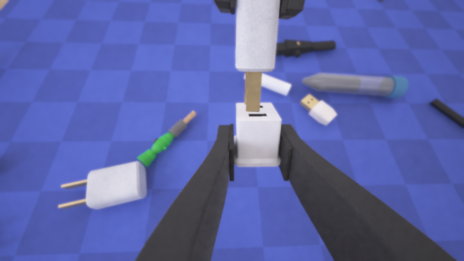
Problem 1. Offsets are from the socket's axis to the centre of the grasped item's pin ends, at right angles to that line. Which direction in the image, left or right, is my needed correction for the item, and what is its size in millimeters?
Right, 2.4 mm
